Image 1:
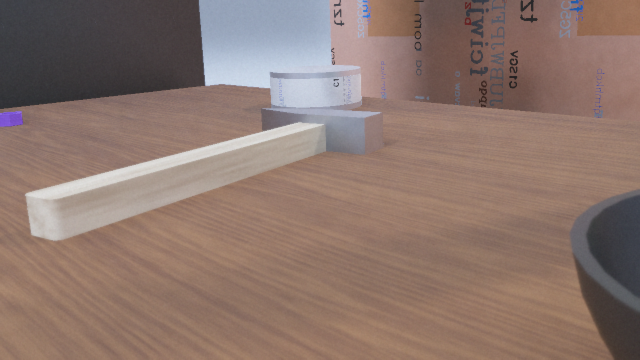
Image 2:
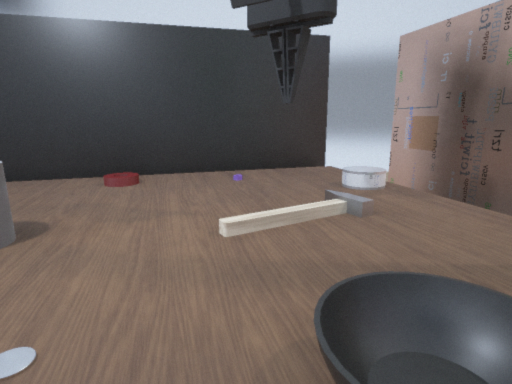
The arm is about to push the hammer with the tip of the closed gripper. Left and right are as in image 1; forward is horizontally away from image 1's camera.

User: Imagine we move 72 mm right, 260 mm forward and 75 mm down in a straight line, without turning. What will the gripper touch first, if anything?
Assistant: Nothing
